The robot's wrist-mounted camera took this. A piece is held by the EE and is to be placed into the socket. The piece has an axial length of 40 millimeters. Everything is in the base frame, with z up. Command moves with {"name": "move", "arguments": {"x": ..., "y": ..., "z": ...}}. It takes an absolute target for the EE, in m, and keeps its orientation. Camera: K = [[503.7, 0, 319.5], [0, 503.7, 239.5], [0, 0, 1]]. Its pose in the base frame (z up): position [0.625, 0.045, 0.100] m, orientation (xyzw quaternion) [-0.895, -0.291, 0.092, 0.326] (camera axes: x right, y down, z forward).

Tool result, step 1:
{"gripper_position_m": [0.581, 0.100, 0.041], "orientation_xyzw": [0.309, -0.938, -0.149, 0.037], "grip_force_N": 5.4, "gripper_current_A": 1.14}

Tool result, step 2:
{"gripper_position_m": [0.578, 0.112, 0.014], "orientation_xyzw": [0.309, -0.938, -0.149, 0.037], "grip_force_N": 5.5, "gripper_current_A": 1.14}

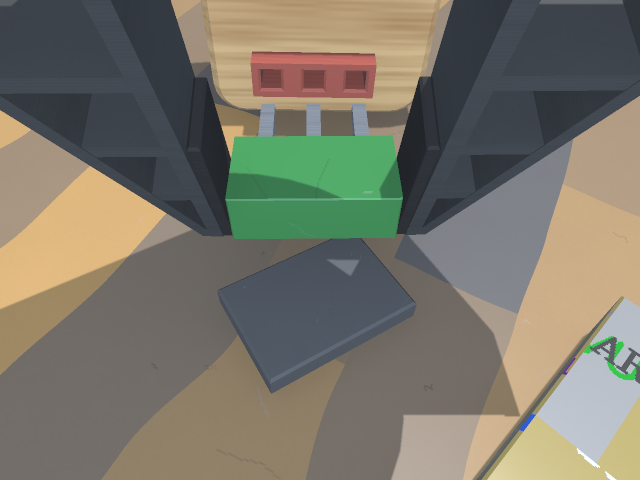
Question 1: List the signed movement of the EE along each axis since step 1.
[-0.003, 0.012, -0.027]
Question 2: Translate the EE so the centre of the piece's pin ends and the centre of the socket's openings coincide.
{"name": "move", "arguments": {"x": 0.570, "y": 0.122, "z": 0.014}}
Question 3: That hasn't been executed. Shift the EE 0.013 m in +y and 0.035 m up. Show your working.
Now at [0.578, 0.112, 0.014]
Move by [0.000, 0.013, 0.035]
x: 0.578 + 0.000 = 0.578
y: 0.112 + 0.013 = 0.125
z: 0.014 + 0.035 = 0.049
=> {"name": "move", "arguments": {"x": 0.578, "y": 0.125, "z": 0.049}}
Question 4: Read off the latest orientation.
[0.309, -0.938, -0.149, 0.037]
